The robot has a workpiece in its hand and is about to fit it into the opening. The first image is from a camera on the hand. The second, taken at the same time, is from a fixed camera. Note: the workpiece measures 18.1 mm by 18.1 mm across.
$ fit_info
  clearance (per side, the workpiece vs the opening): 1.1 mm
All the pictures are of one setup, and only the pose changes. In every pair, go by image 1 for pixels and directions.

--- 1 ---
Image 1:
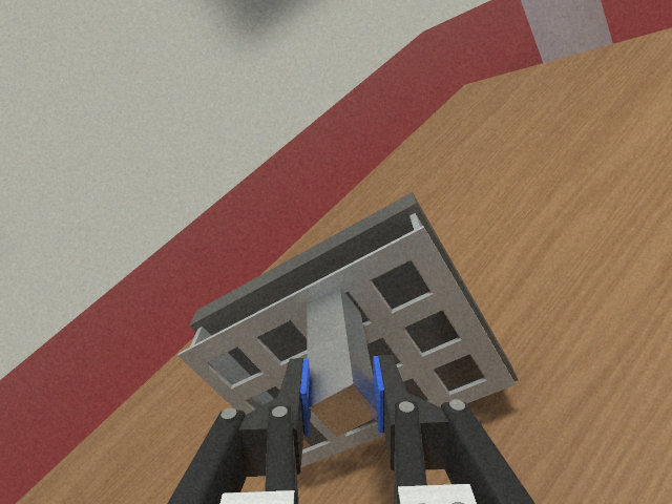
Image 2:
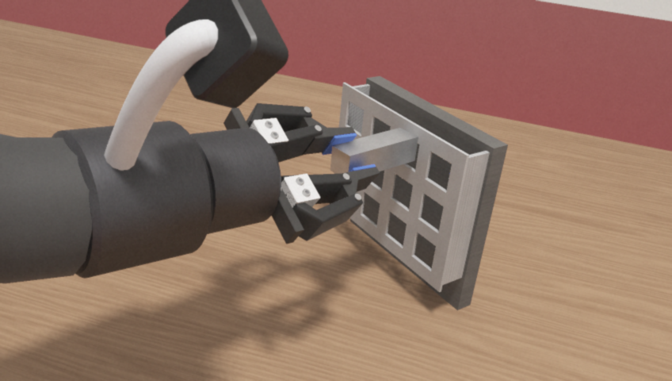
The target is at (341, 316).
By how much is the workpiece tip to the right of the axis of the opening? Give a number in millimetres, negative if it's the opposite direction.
-3.3
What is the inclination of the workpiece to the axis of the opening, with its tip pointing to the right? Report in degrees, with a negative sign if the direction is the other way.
-4
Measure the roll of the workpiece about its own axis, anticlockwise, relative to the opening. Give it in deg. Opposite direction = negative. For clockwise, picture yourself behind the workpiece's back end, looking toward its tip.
1
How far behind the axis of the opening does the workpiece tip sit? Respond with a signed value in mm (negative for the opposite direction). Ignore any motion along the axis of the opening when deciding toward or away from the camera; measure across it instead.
-5.7
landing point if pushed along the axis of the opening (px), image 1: (334, 307)
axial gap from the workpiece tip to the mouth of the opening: 1.1 mm

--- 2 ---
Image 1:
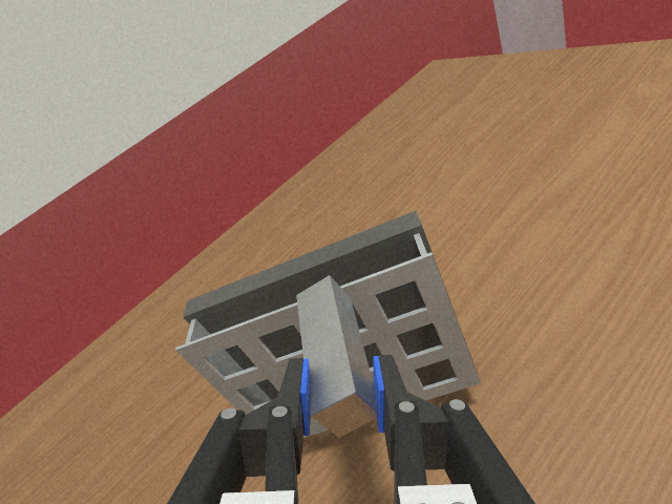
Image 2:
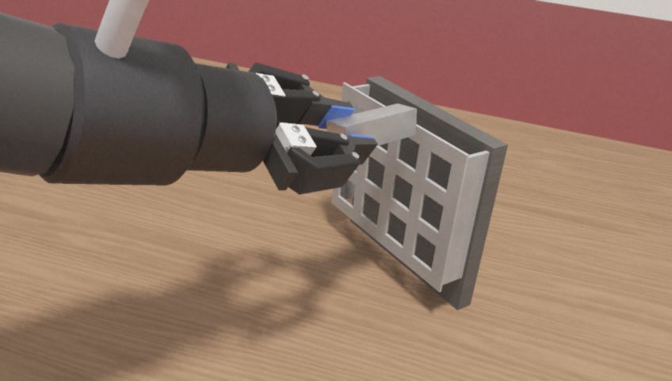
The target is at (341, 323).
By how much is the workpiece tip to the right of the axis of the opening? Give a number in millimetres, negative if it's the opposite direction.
-7.2
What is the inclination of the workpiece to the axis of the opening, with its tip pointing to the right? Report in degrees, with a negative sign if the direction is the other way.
-5
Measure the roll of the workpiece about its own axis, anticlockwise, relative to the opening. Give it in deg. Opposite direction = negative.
9
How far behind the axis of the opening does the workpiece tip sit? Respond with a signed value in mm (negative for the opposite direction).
-26.5
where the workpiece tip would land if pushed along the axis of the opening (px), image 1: (323, 286)
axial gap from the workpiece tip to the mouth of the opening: 7.1 mm

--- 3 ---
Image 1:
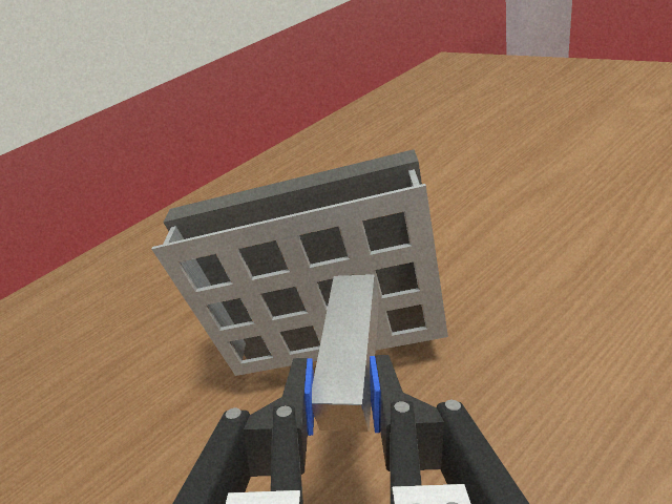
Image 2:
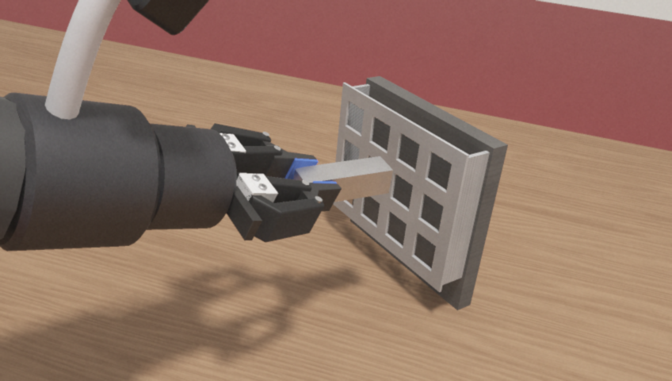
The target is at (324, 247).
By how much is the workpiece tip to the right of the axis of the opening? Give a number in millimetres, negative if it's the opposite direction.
14.8
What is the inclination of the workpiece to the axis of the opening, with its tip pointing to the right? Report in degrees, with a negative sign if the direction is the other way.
9
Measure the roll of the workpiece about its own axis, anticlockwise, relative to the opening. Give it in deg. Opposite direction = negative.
-4
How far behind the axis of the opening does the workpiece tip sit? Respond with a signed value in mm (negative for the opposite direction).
1.0
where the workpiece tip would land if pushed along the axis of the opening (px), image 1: (353, 247)
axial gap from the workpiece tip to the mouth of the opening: 30.8 mm

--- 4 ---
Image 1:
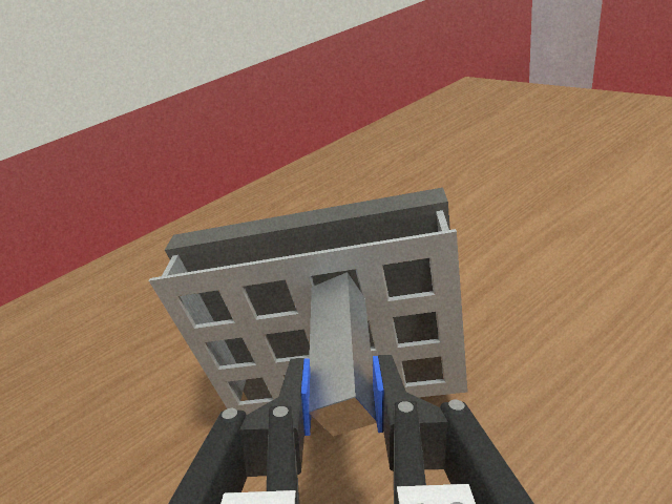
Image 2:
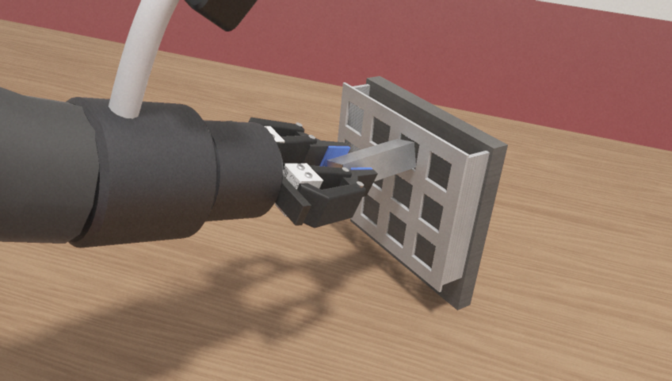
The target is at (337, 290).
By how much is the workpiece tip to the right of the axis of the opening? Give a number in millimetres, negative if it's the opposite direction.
0.4
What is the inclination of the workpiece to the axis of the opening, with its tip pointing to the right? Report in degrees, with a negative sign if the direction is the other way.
-3
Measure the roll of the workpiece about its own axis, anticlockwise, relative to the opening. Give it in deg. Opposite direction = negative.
15
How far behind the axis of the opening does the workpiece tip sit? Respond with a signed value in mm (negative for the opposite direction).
0.2
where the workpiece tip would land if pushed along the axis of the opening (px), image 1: (338, 290)
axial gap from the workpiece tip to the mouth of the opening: 0.9 mm
